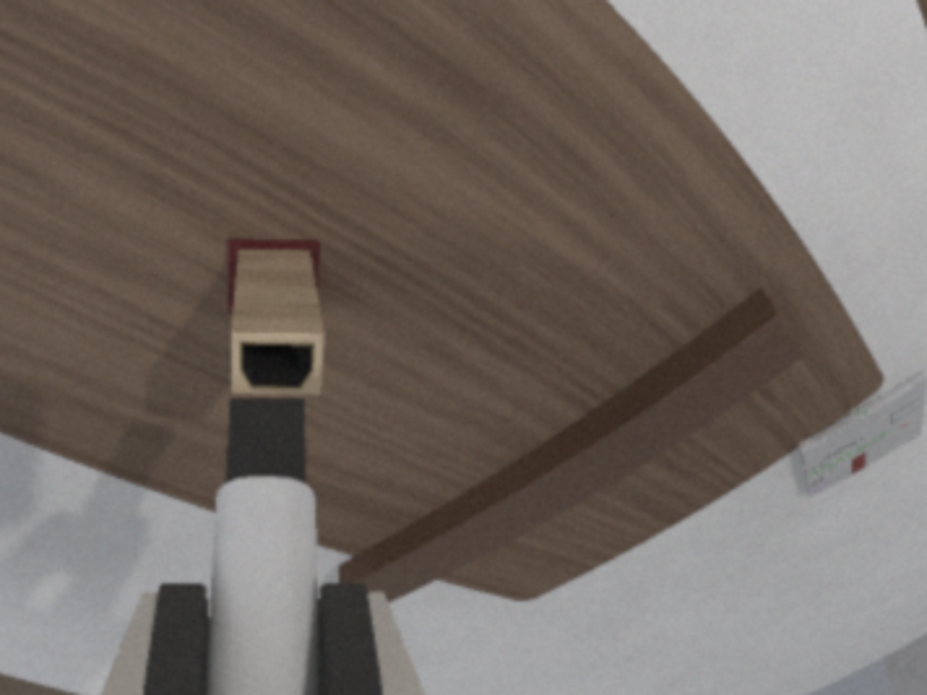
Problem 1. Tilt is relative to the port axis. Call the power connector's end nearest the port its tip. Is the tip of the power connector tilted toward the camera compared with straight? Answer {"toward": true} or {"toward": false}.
{"toward": true}
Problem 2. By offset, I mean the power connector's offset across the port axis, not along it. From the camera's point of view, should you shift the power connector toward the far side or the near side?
The near side
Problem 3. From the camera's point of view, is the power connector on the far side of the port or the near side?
The far side
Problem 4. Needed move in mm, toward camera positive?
4.9 mm
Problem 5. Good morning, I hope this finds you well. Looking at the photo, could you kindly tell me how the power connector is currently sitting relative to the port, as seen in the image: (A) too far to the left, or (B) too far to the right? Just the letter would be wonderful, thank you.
A
